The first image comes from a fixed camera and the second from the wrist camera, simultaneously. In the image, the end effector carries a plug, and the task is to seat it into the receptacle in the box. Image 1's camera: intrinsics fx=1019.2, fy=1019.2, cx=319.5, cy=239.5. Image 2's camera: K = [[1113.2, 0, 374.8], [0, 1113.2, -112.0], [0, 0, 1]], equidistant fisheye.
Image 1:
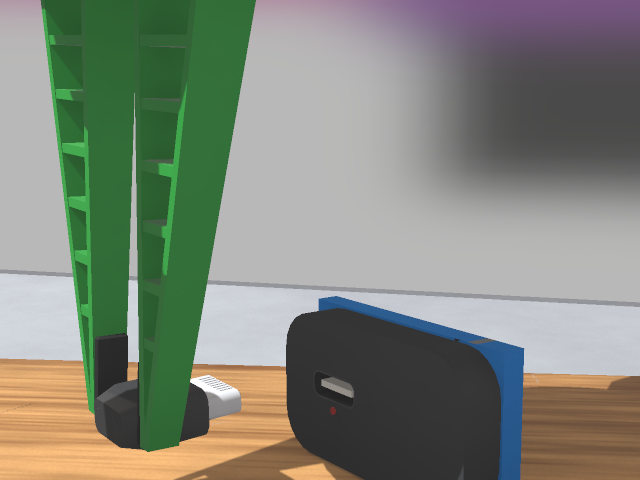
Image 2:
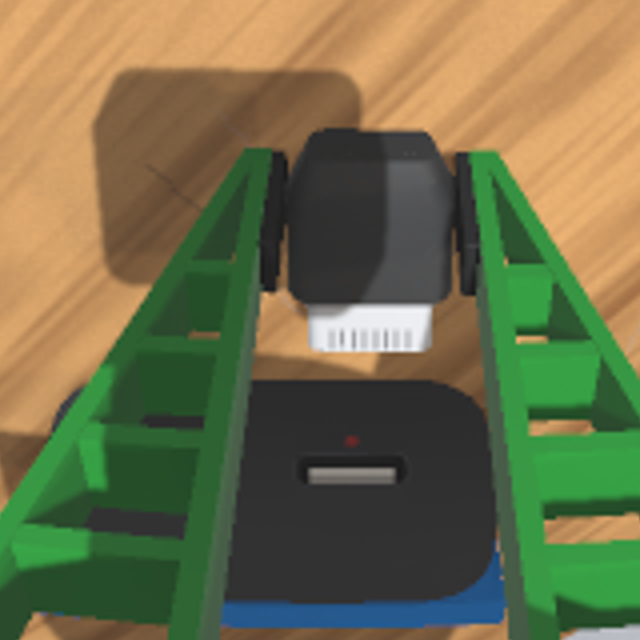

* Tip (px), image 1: (223, 392)
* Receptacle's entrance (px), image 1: (333, 389)
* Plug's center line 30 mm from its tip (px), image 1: (110, 422)
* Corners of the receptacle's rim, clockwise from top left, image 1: (314, 370), (353, 385), (353, 408), (314, 392)
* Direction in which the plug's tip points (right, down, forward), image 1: [0.80, -0.13, 0.58]
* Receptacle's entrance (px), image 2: (351, 469)
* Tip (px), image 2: (369, 339)
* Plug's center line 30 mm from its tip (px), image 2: (370, 148)
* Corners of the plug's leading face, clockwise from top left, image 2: (309, 325), (430, 326), (432, 352), (307, 352)
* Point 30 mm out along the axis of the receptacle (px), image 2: (351, 328)
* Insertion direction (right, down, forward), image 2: [-0.01, 0.95, 0.32]
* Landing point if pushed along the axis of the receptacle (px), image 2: (368, 489)
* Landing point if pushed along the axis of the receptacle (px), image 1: (328, 371)

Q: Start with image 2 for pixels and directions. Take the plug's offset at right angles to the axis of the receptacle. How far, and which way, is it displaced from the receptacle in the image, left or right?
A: 2.5 mm right

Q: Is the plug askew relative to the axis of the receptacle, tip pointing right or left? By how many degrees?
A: 0 degrees

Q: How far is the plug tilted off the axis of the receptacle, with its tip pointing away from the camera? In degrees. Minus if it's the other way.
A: -2

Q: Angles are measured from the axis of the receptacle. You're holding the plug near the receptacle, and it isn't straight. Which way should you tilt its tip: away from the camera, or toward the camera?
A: away

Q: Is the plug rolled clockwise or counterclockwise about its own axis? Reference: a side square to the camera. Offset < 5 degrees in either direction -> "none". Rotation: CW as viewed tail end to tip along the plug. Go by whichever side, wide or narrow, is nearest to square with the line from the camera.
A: none

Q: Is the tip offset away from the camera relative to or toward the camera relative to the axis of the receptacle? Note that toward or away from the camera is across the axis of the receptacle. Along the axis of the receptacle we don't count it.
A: Toward

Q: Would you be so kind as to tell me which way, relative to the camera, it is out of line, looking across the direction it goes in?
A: Toward the camera
